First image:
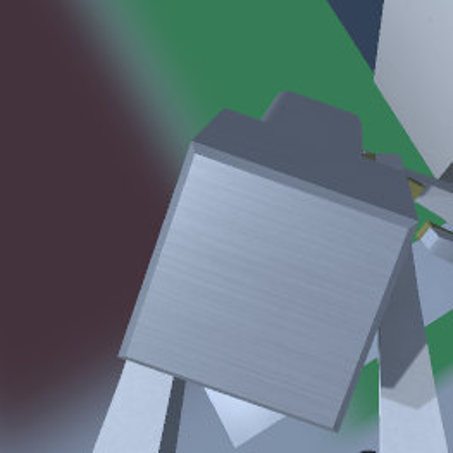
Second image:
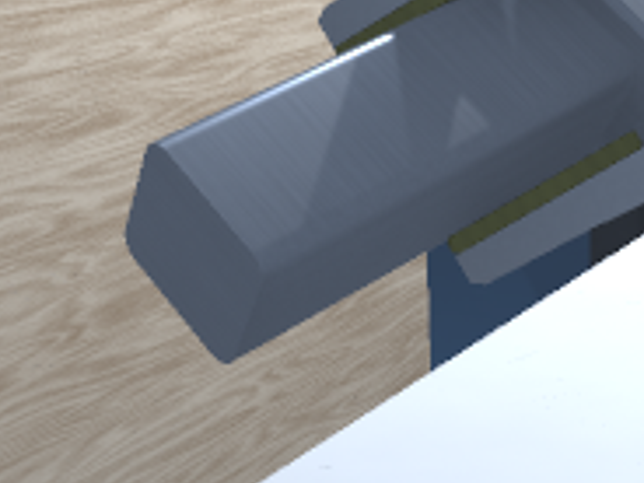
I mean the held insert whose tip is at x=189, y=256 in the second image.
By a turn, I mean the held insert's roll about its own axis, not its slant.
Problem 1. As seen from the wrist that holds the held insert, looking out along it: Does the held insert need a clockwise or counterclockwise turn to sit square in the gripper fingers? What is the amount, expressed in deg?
Counterclockwise, 19.7°

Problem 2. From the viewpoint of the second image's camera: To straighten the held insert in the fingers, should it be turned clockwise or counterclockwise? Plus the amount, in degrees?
Clockwise, 19.7°
